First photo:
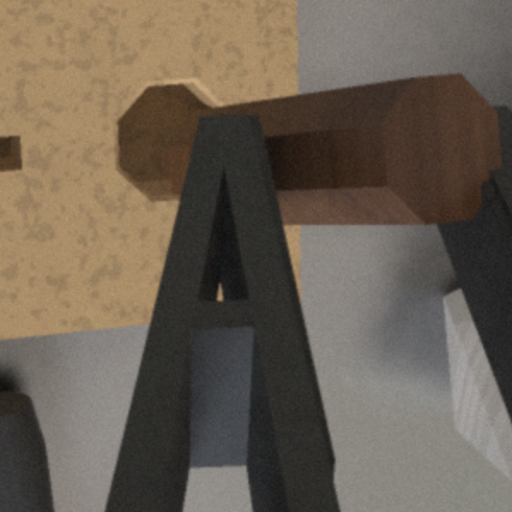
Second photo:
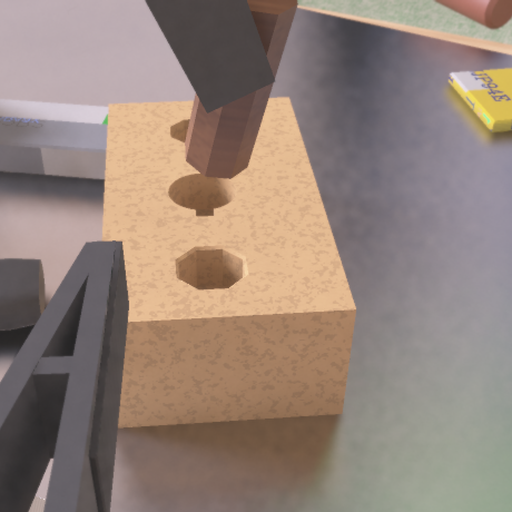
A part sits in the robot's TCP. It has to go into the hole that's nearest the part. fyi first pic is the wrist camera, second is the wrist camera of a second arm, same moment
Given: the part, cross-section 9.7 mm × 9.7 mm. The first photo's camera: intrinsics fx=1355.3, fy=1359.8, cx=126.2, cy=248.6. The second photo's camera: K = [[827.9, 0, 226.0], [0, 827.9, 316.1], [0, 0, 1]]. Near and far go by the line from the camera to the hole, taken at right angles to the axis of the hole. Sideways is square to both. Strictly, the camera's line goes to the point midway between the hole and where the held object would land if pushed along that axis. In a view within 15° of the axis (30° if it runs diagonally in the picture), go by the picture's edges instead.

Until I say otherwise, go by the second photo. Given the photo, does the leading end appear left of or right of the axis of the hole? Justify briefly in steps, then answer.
Leading end at (216, 155), hole at (211, 266)
Gap along the axis ≈ 20.6 mm
Pushed straight in, it lands at (217, 262)
Its miss has a component of 5.6 px right
Scale that way ≈ 5.88 px/mm
Offset = 5.6 / 5.88 = 1.0 mm
Answer: Right
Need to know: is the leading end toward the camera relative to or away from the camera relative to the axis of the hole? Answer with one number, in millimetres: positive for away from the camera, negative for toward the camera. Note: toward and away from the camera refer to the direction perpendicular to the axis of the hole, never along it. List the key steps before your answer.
The second photo: leading end at (216, 155), hole at (211, 266)
The first photo: leading end at (219, 165), hole at (173, 140)
Let g be the gap along the axis, d the offset away from the second photo's camera, and s the offset to the right in the second photo
s ≈ 0.9 mm
In the second photo it looks 17.2 mm out along the axis: 0.8 g + 0.6 d = 17.2
In the first photo it looks 4.4 mm out along the axis: 0.29 g - 0.83 d - 0.48 s = 4.4
Solving: g = 20.5 mm, d = 1.3 mm
Answer: 1.3
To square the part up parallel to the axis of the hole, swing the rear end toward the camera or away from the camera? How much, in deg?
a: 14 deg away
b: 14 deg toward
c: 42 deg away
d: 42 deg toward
a
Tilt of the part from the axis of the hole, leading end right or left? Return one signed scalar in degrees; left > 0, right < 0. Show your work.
Leading end at (216, 155)
20 mm back along its center line: (244, 48)
If it were straight, that would be at (215, 27)
The difference has a component of 28.2 px right
At about 7.3 px/mm, that's 28.2 / 7.3 = 3.9 mm
Its rear end leans asin(3.9 / 20) = 11° that way, so its leading end points left
Answer: 11
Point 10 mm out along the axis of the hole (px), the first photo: (200, 156)
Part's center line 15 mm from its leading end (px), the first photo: (320, 157)
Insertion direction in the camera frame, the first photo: [-0.22, -0.22, 0.95]
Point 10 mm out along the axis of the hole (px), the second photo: (210, 217)
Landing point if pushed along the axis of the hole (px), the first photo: (161, 131)
